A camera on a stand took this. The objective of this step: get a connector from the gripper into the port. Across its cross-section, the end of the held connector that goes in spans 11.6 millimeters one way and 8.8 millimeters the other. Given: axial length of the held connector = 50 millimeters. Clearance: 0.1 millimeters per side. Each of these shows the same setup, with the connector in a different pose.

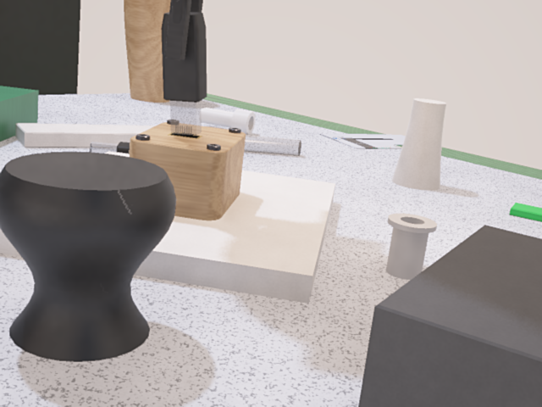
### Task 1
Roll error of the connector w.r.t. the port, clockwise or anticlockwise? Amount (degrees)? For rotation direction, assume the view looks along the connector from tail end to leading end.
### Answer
clockwise, 5°
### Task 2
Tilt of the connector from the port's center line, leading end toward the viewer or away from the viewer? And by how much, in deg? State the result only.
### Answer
away, 4°
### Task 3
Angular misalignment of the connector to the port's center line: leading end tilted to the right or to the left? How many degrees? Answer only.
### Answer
right, 6°
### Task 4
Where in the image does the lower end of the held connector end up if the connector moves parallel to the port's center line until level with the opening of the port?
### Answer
[186, 134]
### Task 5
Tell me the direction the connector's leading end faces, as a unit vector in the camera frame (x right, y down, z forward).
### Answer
[-0.02, 0.94, 0.35]
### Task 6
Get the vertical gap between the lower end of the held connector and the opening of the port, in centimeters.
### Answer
0.09 cm

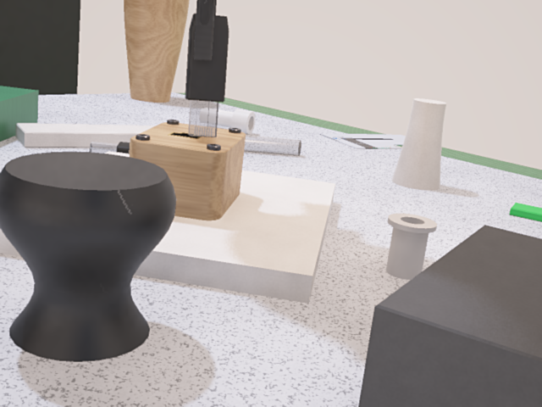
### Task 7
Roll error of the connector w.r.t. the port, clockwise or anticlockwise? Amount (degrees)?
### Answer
anticlockwise, 19°
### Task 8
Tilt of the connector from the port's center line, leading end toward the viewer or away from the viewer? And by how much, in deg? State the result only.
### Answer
toward, 7°
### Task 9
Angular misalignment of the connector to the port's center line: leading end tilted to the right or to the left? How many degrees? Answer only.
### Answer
right, 1°
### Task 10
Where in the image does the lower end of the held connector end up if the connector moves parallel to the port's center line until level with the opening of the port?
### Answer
[202, 137]
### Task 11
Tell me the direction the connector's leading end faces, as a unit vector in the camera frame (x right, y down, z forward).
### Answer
[-0.08, 0.99, 0.15]
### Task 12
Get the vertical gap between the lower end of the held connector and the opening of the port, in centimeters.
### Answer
0.08 cm

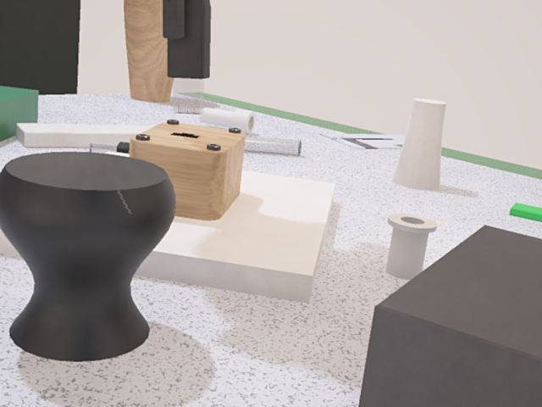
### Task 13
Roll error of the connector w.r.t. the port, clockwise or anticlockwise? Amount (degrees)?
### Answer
clockwise, 2°
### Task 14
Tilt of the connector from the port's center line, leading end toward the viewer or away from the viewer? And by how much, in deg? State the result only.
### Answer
toward, 4°
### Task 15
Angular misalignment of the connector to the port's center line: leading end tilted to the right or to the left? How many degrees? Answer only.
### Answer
right, 4°
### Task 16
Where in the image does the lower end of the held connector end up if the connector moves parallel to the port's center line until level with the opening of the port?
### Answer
[186, 134]
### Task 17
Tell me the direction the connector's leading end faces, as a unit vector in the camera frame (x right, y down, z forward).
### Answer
[-0.04, 0.98, 0.21]
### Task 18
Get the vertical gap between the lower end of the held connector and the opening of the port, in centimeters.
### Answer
0.93 cm

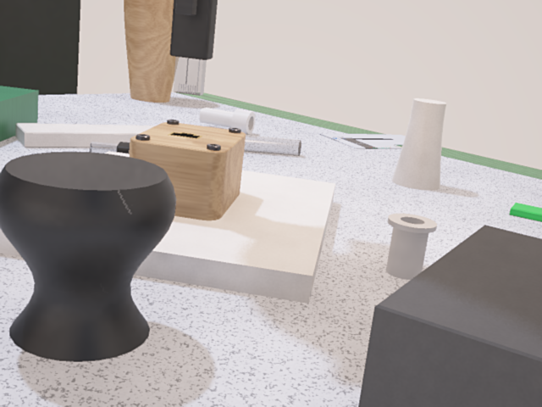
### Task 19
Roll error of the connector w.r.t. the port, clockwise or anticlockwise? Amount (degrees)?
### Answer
0°
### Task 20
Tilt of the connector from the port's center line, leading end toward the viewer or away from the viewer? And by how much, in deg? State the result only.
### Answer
0°
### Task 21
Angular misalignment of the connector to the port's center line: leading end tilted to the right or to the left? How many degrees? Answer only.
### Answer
0°
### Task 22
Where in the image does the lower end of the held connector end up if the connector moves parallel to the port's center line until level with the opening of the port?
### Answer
[185, 135]
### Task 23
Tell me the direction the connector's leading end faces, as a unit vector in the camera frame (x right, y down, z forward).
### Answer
[-0.11, 0.96, 0.26]
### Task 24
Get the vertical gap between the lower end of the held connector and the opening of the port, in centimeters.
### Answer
1.82 cm

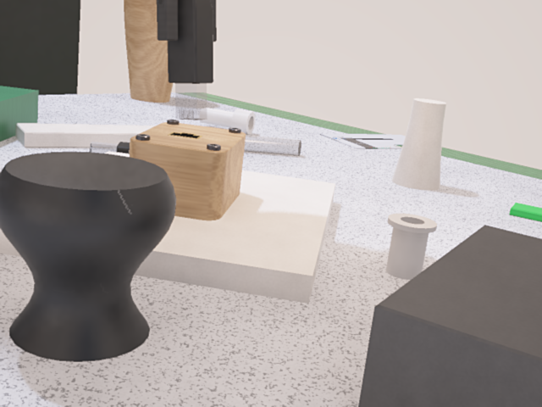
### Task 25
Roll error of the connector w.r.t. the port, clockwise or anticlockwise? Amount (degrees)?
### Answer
clockwise, 25°
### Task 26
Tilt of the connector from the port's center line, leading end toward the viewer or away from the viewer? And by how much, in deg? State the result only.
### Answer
toward, 5°
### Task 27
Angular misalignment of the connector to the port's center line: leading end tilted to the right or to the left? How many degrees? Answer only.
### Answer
right, 6°
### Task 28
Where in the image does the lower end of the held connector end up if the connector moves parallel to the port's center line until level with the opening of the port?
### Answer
[189, 137]
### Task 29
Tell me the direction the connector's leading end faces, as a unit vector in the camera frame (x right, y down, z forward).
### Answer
[-0.01, 0.98, 0.19]
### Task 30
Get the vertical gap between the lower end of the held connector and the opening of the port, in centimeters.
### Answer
0.79 cm

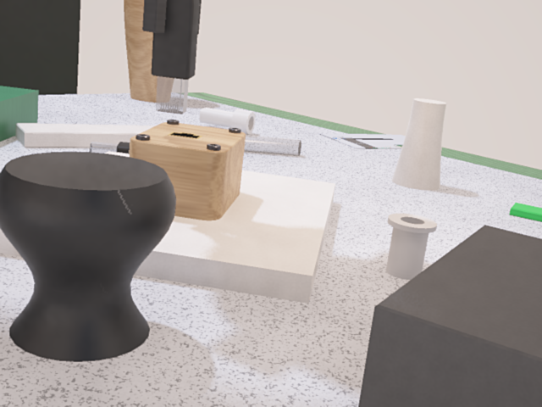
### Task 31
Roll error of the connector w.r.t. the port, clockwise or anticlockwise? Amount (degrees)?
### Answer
anticlockwise, 1°
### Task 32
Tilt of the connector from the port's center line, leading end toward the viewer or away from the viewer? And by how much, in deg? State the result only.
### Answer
away, 3°
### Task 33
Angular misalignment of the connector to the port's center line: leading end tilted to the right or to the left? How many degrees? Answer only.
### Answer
right, 1°
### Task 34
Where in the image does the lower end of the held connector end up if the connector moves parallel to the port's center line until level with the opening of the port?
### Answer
[169, 135]
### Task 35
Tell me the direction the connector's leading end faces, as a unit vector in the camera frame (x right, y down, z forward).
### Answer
[-0.10, 0.94, 0.32]
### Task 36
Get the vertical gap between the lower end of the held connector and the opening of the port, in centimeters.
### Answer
1.03 cm

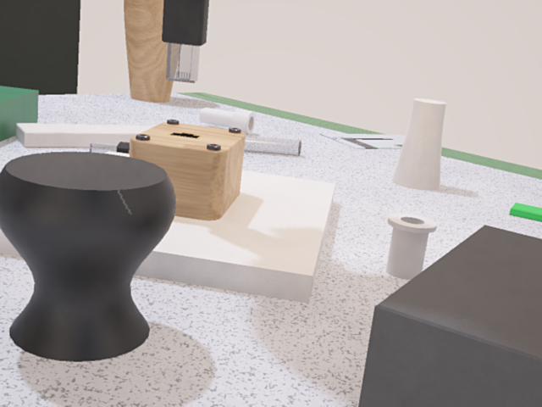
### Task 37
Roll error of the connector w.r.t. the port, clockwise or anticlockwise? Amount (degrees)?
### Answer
anticlockwise, 4°
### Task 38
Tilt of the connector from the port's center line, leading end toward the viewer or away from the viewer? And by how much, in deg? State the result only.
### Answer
away, 3°
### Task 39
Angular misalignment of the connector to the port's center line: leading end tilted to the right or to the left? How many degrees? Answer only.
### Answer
right, 1°
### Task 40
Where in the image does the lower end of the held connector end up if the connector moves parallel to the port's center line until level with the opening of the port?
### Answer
[177, 140]
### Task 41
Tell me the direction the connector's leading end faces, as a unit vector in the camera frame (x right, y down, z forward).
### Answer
[-0.10, 0.94, 0.32]
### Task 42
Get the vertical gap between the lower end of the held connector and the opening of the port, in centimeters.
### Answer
2.47 cm

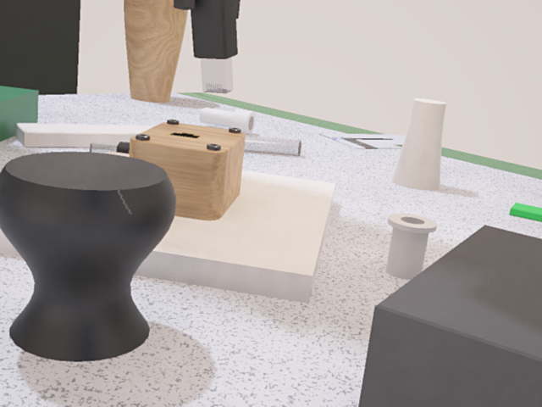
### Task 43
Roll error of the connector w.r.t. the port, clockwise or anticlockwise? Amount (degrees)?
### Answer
clockwise, 15°
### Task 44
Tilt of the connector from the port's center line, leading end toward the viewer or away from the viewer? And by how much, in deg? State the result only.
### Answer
away, 5°
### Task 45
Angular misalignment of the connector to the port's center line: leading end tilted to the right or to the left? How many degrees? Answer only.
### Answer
right, 9°
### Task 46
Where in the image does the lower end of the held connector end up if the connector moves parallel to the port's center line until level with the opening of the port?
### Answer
[214, 136]
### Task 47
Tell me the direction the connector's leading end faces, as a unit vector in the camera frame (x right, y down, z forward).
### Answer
[0.03, 0.93, 0.36]
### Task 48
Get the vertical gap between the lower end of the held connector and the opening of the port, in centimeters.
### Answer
1.96 cm
